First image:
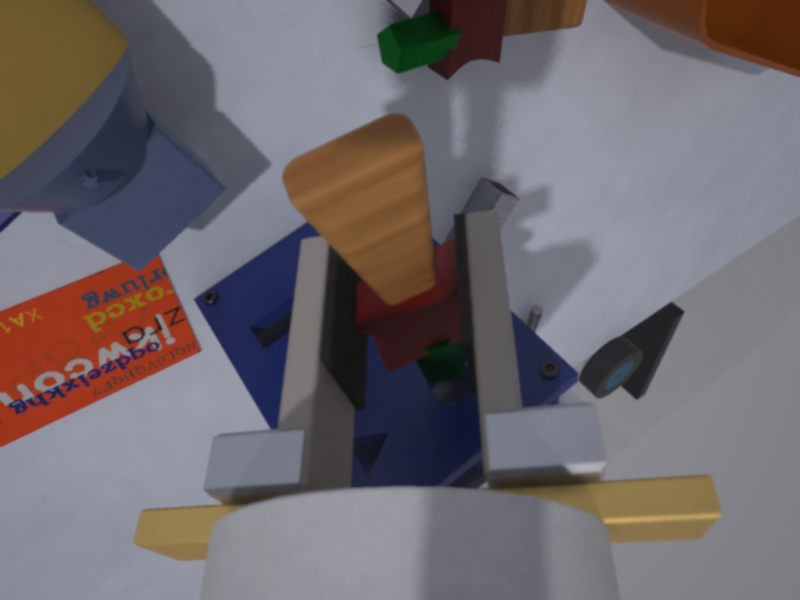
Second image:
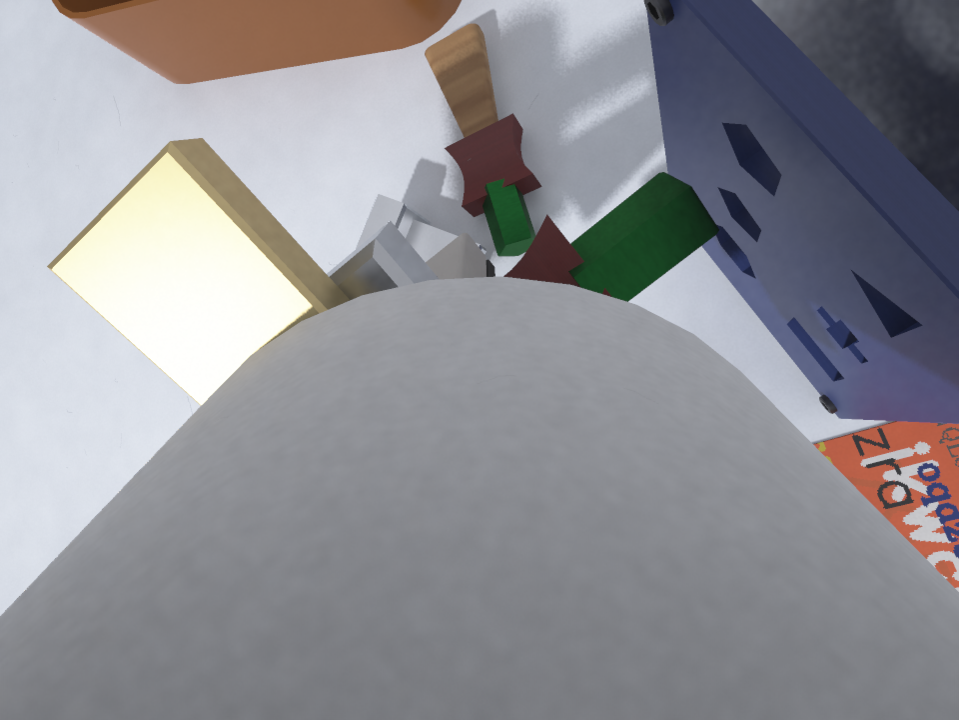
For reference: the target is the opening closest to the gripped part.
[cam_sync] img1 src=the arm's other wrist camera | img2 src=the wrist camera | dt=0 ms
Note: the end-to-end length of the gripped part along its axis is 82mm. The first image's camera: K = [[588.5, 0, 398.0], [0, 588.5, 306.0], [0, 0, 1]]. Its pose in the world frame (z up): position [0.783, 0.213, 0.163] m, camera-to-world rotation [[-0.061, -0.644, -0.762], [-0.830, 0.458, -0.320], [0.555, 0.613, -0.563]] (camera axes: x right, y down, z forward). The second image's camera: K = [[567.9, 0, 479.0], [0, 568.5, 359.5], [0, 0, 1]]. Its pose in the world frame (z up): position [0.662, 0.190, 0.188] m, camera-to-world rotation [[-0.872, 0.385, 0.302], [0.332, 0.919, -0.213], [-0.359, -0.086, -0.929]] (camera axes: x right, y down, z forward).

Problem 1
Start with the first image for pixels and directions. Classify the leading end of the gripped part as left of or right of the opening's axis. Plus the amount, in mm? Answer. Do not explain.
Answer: 0.6 mm left
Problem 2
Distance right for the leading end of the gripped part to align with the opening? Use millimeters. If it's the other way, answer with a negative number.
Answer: 0.6
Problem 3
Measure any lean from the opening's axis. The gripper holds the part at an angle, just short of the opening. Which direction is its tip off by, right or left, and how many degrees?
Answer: Right, 2 degrees
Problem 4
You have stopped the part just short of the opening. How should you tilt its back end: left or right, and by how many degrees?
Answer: Right, 2°
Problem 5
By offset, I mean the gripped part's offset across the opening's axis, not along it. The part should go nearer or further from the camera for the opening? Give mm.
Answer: Nearer, 1.6 mm.
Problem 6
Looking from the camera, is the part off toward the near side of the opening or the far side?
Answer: Far side
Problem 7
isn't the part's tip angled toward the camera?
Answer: no
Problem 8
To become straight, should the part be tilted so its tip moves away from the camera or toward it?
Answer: It should be tilted so its tip moves toward the camera.
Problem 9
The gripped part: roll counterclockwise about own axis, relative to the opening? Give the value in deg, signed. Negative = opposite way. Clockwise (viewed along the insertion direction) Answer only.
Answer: -15
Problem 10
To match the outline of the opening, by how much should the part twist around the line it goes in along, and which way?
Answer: Anticlockwise, 15°.
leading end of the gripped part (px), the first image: (443, 361)
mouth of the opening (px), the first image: (453, 382)
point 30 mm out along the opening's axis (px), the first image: (434, 330)
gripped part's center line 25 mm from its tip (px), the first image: (424, 321)
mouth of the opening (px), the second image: (752, 157)
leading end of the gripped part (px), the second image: (690, 205)
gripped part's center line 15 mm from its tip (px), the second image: (618, 262)
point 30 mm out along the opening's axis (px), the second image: (596, 270)
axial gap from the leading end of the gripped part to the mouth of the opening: 11.3 mm
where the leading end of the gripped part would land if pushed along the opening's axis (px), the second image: (751, 161)
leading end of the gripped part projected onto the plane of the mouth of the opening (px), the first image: (449, 378)
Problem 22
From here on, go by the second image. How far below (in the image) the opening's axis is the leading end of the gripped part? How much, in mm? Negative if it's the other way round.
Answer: 0.5
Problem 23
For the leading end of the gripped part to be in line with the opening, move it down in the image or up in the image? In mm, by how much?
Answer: 0.5 mm up
